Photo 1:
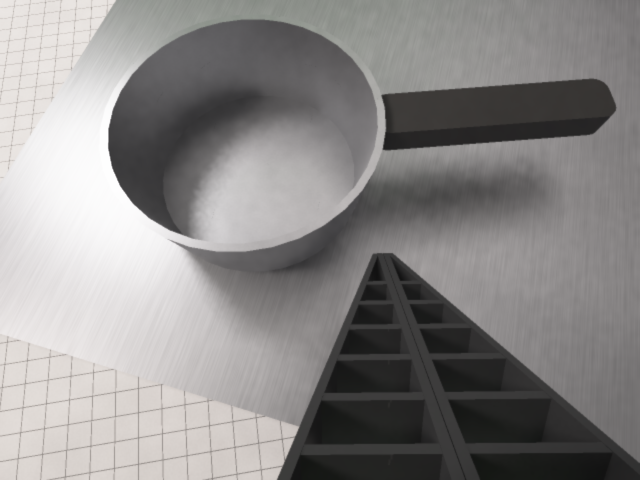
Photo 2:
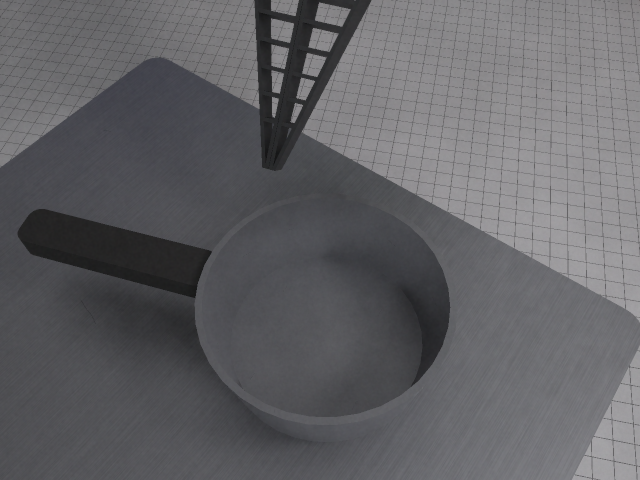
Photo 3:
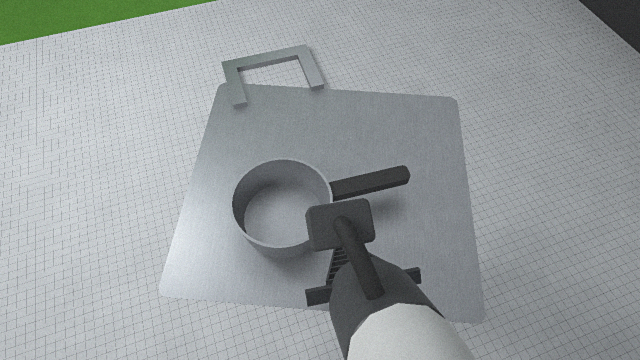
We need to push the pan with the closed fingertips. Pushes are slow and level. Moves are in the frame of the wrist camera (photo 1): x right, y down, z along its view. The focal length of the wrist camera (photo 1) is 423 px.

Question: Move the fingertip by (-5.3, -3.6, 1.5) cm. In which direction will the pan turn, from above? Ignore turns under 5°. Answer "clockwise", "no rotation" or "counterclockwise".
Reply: clockwise
